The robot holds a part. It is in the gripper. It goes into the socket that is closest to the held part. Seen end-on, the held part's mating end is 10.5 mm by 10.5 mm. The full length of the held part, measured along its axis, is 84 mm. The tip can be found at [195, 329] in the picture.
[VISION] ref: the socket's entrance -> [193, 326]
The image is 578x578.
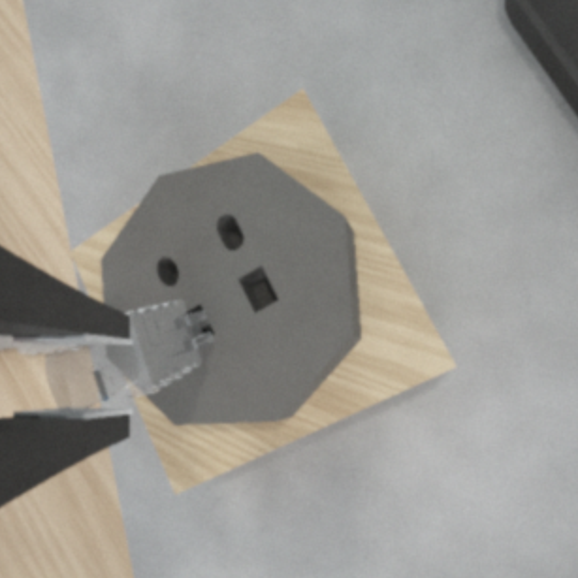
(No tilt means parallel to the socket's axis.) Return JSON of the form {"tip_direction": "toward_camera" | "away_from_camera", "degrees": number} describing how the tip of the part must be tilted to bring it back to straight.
{"tip_direction": "toward_camera", "degrees": 7.0}

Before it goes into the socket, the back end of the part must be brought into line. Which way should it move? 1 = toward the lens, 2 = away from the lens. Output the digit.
2

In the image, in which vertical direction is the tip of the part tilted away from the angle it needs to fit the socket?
Up

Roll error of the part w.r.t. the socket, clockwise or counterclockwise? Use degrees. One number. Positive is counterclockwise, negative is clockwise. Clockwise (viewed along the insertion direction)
-13.3

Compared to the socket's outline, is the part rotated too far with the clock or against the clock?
with

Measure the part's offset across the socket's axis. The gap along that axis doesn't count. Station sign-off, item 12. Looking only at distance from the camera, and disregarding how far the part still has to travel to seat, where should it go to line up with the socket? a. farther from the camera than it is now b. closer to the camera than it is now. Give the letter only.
a

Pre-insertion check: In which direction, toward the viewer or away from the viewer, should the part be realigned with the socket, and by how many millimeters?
Away from the viewer, 1.7 mm

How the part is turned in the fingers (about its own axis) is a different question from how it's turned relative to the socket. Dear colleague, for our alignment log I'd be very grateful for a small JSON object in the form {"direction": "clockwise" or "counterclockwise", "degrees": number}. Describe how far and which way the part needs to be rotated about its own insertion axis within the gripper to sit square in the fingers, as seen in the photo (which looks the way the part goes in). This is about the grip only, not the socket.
{"direction": "clockwise", "degrees": 13.6}
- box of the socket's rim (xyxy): [174, 305, 213, 348]
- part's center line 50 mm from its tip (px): [132, 355]
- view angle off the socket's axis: 23.5 degrees
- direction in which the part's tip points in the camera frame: [0.32, -0.21, 0.93]
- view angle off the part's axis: 19.4 degrees
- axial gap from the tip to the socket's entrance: 2.1 mm
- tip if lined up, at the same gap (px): [190, 326]
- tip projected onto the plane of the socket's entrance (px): [197, 329]
